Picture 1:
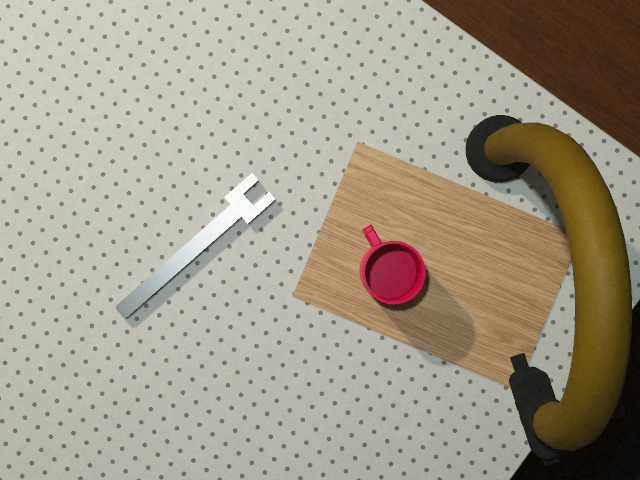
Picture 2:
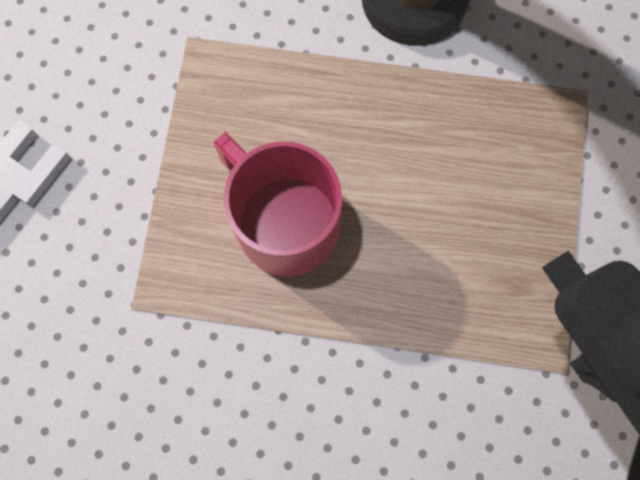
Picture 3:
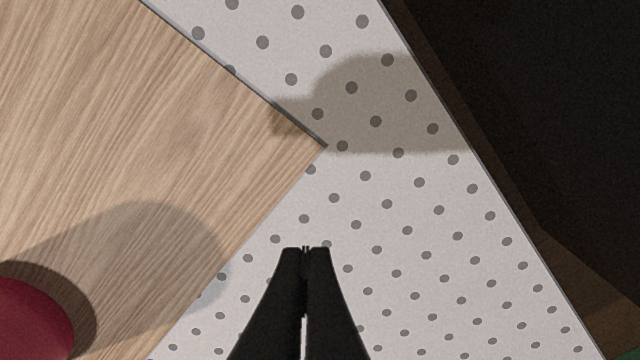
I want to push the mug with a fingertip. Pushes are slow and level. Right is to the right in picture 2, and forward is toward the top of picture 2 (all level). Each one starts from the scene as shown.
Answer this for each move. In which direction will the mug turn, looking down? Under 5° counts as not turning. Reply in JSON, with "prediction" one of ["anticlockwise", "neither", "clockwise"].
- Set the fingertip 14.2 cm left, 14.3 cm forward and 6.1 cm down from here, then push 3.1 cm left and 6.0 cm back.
{"prediction": "clockwise"}
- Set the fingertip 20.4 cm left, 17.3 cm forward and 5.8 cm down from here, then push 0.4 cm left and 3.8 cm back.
{"prediction": "anticlockwise"}
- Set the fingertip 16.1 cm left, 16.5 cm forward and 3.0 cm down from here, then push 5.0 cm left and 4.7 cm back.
{"prediction": "anticlockwise"}
